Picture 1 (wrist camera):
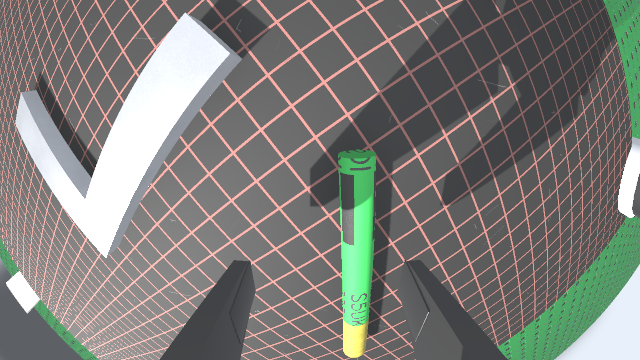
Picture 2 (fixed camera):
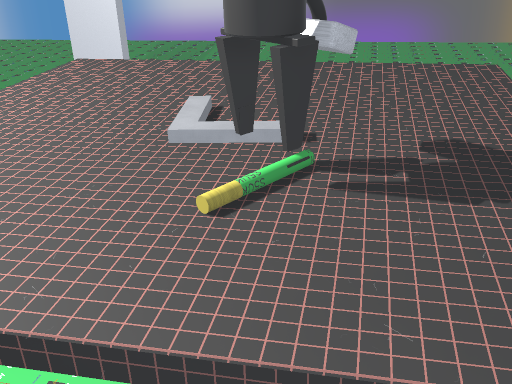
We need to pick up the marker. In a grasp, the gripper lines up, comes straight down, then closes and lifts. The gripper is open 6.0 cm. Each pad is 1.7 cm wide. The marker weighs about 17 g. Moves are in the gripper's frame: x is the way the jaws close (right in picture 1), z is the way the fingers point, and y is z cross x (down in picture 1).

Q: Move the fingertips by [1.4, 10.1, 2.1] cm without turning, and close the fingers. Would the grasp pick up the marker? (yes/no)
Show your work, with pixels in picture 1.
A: Open fingertips: [300, 357] and [382, 354]
Their height above the table: 1.2 cm
Way in: clear.
The fingers overlap it by 0.4 cm from their tips.
They meet a corner or a slope.
That's too steep for friction to hold.
Answer: no

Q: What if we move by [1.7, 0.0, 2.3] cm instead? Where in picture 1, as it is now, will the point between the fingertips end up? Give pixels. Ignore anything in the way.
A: [361, 246]

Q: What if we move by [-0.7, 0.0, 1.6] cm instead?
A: [312, 254]

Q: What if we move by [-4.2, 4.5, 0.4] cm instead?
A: [245, 330]

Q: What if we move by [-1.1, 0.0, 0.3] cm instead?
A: [301, 274]

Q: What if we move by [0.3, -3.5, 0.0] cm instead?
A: [339, 197]
